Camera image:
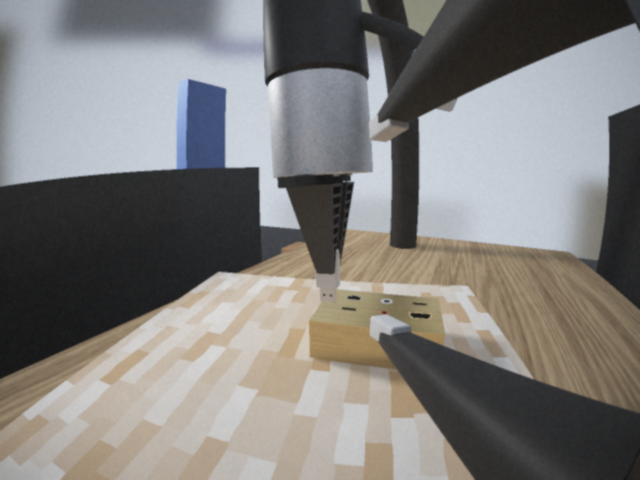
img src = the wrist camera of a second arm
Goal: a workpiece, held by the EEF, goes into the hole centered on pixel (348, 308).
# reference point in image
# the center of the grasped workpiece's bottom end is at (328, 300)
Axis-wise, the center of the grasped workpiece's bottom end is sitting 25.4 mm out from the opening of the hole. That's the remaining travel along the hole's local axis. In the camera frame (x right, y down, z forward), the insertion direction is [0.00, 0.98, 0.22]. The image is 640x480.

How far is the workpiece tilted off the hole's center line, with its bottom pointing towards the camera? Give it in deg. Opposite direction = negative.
-1

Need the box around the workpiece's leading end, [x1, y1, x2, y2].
[320, 298, 337, 303]

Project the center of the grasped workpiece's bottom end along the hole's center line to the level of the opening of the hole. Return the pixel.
(328, 330)

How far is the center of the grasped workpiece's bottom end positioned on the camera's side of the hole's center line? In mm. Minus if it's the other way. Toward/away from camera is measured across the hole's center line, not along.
40

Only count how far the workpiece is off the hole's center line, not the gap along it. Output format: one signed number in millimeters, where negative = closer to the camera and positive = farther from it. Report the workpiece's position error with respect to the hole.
-40

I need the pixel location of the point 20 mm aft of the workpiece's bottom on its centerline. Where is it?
(327, 275)

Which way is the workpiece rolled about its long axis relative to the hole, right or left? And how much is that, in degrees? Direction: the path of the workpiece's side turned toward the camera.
Hard to tell from this view: somewhere between 12° left and 17° right. I'd look again from closer, or from another side.

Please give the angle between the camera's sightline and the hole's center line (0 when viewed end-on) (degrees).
64°

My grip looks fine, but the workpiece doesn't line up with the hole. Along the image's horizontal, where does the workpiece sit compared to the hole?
To the left of it.

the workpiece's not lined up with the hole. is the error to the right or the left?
to the left

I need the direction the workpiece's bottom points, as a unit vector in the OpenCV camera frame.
[0.04, 0.97, 0.24]

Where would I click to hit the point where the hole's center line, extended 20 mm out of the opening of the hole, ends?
(349, 288)

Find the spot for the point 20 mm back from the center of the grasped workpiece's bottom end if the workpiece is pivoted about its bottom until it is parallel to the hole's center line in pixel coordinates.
(329, 275)
